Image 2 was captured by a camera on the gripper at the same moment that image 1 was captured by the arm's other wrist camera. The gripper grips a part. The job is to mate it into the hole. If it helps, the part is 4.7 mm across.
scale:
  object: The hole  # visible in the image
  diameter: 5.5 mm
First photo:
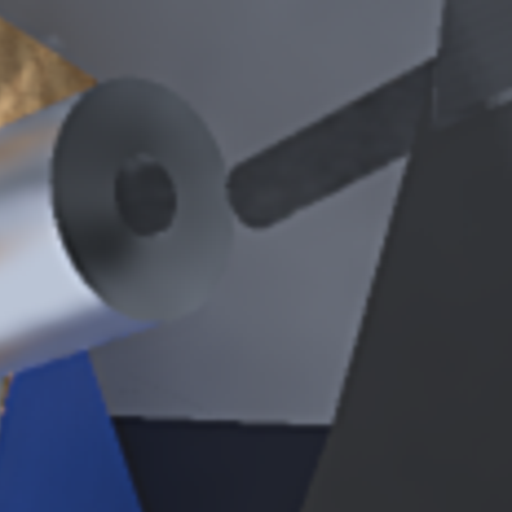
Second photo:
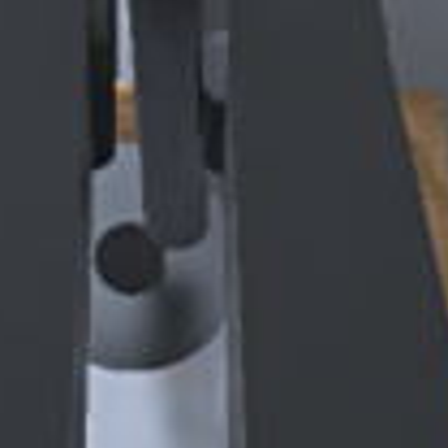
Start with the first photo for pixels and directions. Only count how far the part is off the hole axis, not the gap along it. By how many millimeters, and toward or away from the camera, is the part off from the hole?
2 mm away from the camera.

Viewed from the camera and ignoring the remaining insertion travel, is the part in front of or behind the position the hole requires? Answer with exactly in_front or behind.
behind

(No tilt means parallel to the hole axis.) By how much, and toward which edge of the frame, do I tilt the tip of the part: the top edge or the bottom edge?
6° toward the top edge

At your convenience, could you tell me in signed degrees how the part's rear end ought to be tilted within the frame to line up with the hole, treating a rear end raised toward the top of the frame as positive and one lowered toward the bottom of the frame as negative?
-6°

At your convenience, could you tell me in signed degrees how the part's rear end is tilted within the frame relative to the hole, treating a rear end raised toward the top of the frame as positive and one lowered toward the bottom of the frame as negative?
+6°

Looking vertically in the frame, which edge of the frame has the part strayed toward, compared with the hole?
The bottom edge

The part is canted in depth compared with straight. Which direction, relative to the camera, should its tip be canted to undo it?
Away from the camera
